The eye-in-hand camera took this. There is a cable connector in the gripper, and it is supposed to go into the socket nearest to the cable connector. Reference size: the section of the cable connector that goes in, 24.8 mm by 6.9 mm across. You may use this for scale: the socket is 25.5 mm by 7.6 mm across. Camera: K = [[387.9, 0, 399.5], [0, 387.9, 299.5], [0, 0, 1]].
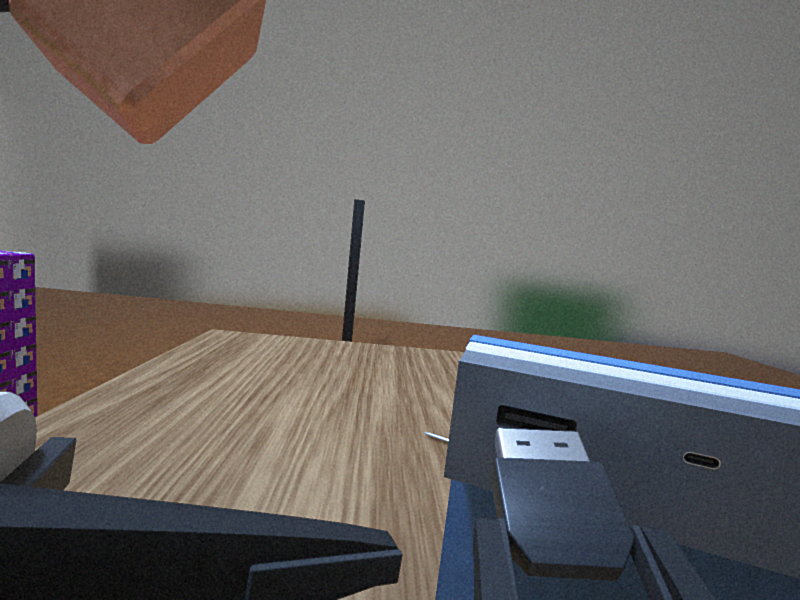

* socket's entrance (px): (535, 422)
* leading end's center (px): (535, 436)
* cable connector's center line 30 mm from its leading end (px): (565, 539)
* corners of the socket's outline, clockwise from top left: (498, 403), (577, 421), (573, 442), (495, 424)
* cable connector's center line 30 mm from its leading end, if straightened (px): (537, 490)
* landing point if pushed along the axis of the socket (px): (535, 422)
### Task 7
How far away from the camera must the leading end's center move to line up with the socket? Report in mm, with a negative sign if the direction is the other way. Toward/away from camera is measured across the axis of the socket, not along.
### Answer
+0.3
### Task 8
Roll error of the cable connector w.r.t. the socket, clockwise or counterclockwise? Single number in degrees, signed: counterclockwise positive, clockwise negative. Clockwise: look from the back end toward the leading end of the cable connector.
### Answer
+1
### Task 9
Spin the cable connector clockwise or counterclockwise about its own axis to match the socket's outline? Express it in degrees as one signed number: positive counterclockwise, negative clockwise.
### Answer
-1
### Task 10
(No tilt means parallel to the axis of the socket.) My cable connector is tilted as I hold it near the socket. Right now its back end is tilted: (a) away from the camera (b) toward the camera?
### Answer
a
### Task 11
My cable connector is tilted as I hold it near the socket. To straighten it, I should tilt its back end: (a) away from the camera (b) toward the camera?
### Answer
b
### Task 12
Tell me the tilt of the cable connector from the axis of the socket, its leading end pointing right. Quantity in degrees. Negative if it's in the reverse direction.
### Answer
-12
